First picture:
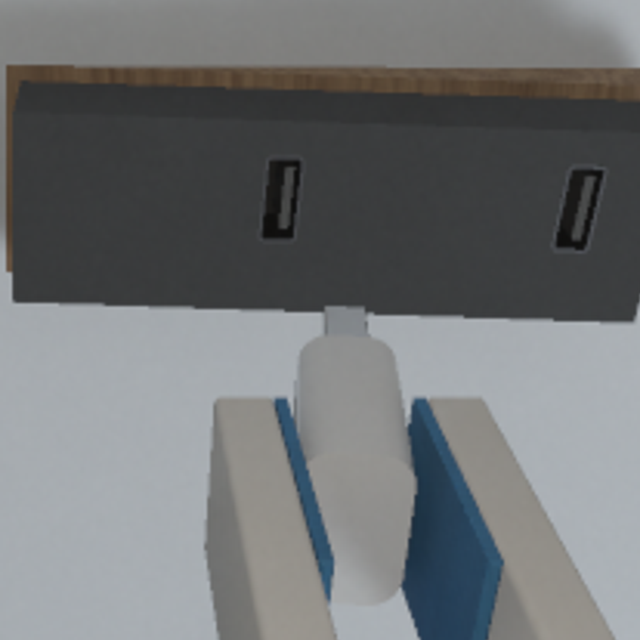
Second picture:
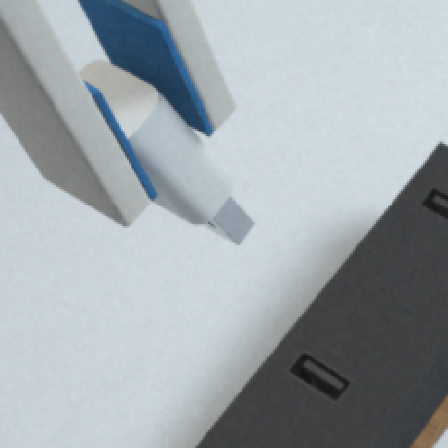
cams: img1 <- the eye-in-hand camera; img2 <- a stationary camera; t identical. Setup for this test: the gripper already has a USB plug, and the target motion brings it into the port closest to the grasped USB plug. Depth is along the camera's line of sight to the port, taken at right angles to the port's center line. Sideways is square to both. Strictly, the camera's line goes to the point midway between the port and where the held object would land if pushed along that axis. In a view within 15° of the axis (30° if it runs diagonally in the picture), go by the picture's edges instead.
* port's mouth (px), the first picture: (281, 200)
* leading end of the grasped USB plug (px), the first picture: (339, 358)
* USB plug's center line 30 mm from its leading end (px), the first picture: (347, 480)
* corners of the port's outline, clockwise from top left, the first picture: (269, 158), (302, 159), (292, 240), (261, 239)
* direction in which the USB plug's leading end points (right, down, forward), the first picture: [0.15, -0.48, 0.87]
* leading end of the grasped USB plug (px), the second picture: (220, 219)
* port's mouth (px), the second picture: (319, 376)
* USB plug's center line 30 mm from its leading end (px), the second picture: (138, 133)
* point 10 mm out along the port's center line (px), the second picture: (308, 356)
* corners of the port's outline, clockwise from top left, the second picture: (303, 351), (351, 382), (336, 402), (288, 371)
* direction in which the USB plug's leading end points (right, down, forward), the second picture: [0.19, 0.51, 0.84]
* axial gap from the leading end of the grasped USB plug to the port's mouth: 61.7 mm
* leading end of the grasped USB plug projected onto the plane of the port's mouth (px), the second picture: (307, 368)
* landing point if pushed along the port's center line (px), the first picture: (283, 178)

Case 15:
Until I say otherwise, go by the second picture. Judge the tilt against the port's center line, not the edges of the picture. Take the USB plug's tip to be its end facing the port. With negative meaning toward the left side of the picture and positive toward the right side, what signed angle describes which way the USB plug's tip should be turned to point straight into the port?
-7°

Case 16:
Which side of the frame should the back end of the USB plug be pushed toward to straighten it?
Right

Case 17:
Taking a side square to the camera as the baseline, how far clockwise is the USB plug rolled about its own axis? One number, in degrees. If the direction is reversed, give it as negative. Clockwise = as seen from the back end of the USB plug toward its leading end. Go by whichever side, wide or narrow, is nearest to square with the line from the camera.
-14

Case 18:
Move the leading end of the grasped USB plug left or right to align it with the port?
right

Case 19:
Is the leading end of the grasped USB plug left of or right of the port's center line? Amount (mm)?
left, 1.4 mm

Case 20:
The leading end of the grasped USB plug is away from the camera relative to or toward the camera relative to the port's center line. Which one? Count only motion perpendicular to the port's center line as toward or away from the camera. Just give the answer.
away

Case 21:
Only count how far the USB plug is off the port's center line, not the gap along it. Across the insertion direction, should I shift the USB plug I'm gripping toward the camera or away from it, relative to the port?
I should shift it toward the camera.

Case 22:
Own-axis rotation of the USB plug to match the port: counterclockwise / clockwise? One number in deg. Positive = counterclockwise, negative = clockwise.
-1

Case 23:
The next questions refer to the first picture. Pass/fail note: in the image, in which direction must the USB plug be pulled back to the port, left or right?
Left

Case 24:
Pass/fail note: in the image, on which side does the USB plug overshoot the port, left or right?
Right

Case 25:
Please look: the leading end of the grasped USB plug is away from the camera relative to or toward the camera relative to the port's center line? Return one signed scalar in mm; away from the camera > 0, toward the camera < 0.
-3.0
